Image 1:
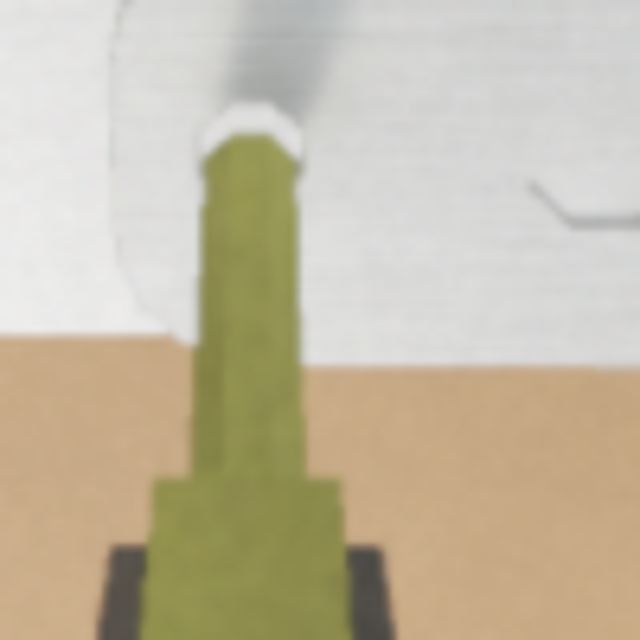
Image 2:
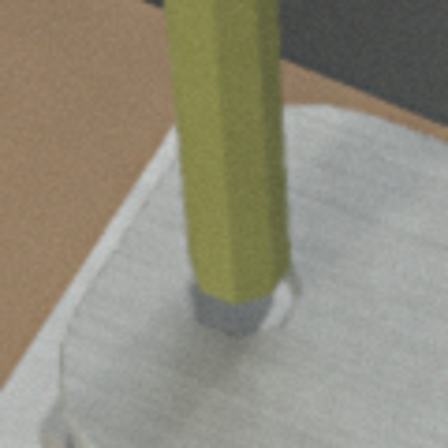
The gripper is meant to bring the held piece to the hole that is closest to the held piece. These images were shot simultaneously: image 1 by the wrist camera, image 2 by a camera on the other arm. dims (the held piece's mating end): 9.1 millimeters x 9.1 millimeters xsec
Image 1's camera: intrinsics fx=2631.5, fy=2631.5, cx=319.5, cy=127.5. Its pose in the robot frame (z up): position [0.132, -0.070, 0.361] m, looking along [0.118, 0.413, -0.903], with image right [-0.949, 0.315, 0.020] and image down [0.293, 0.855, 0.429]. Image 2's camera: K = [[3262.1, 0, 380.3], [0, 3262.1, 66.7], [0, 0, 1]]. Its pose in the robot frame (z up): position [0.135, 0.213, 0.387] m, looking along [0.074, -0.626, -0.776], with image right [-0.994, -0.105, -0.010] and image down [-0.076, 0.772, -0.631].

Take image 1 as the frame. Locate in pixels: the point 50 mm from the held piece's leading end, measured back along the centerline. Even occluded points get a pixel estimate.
[247, 460]
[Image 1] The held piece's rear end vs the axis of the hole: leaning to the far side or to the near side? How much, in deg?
0.0 degrees
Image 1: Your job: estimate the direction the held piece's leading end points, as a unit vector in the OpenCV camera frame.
[-0.02, -0.43, 0.90]
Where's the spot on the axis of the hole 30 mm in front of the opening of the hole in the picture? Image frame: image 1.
[250, 306]
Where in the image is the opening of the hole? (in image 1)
[251, 154]
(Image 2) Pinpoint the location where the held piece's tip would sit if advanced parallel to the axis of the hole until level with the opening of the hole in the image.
[241, 289]
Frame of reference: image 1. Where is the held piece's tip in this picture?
[249, 175]
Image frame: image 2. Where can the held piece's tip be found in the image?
[239, 262]
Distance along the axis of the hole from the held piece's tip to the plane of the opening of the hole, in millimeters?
4 mm
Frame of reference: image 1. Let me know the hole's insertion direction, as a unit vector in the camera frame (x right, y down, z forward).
[-0.02, -0.43, 0.90]
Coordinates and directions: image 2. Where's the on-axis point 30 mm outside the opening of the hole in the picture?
[229, 92]
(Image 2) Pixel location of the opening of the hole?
[243, 288]
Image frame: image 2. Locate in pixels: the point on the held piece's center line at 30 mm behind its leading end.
[225, 62]
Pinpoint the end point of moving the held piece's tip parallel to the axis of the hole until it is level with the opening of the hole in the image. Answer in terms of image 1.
[250, 155]
